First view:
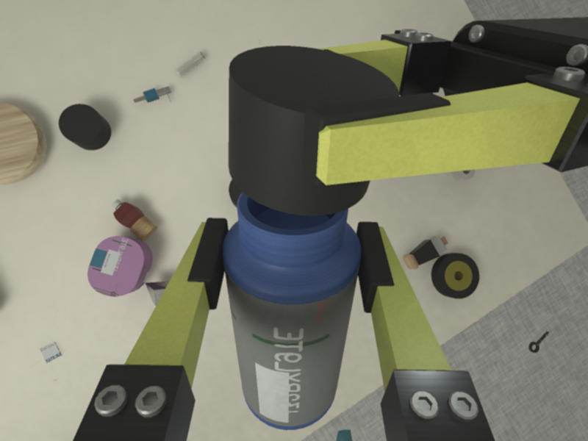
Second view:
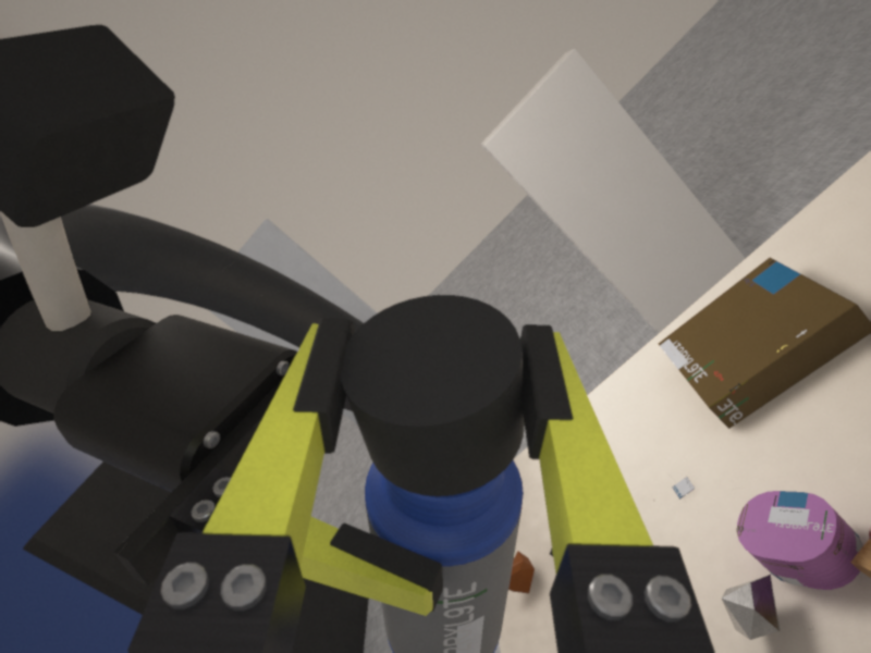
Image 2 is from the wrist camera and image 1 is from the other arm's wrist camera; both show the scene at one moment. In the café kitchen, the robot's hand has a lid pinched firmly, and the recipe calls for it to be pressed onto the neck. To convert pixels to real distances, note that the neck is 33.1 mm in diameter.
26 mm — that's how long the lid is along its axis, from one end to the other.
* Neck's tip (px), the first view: (292, 201)
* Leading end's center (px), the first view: (299, 169)
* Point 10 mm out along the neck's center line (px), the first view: (293, 171)
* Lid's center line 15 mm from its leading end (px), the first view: (308, 119)
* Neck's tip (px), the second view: (444, 446)
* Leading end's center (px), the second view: (444, 425)
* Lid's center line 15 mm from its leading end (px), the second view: (436, 386)
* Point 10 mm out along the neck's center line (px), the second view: (444, 420)
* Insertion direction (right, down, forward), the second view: [0.00, 0.77, 0.64]
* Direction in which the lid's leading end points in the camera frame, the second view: [0.13, 0.72, 0.68]
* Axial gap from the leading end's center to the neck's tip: 10.2 mm
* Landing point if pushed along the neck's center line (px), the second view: (444, 452)
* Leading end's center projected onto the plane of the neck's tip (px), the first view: (298, 199)

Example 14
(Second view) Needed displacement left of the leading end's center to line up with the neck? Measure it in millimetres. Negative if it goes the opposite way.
0.1

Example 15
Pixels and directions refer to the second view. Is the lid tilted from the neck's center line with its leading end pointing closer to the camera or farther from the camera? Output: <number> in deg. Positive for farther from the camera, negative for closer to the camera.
4

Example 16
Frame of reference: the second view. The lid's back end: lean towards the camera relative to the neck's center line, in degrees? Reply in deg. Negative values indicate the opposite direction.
4

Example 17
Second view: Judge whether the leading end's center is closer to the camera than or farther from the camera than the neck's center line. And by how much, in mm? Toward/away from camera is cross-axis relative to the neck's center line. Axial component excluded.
1.9 mm closer

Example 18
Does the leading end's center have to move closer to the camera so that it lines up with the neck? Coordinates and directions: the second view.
No

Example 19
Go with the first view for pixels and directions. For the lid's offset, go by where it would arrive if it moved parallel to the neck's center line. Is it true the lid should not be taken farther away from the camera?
Yes
